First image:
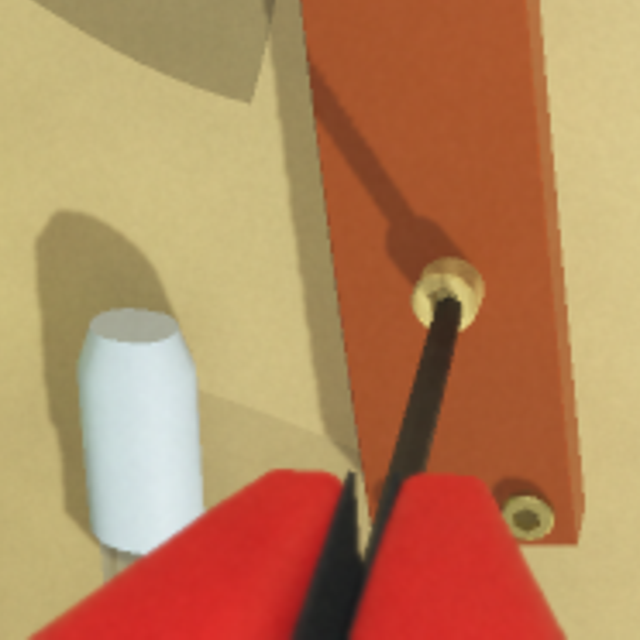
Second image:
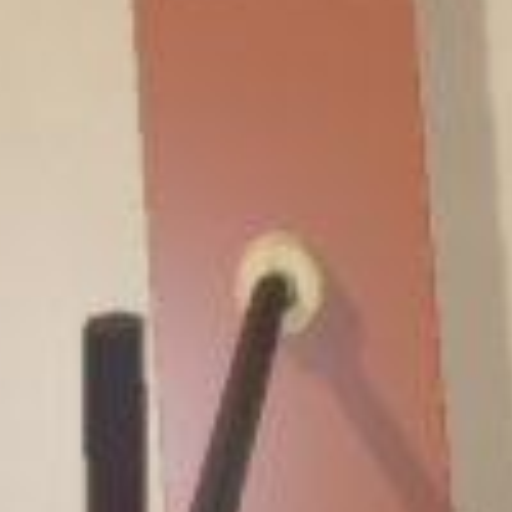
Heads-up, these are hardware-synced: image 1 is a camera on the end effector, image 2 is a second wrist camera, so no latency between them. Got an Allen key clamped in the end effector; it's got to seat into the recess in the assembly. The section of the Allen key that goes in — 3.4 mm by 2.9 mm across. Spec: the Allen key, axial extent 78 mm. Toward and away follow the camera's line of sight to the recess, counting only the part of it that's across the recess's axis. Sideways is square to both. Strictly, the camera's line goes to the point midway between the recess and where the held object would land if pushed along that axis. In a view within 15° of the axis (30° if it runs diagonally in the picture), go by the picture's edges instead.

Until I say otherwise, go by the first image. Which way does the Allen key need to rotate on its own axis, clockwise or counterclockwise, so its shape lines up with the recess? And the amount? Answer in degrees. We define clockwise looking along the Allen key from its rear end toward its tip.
Can't tell exactly from this view: somewhere between 18° clockwise and 13° counterclockwise. I'd look again from closer, or from another side.

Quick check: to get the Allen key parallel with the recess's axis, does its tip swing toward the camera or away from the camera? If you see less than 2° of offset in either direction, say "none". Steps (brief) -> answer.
If it were straight, the Allen key would be seen about 28° from end-on
It's seen about 21° from end-on
Its rear end leans 28 - 21 = 7° toward the camera, so its tip points away from the camera
Answer: toward

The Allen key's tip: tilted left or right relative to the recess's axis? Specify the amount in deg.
left, 3°
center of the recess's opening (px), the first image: (443, 304)
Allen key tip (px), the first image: (449, 309)
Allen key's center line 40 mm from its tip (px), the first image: (409, 460)
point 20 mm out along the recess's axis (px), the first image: (406, 385)
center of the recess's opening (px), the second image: (279, 291)
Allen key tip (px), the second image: (271, 289)
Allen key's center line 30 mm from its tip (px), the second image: (231, 442)
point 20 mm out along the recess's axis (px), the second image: (281, 365)
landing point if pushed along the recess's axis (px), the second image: (271, 288)
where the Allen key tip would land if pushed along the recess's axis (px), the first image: (450, 307)
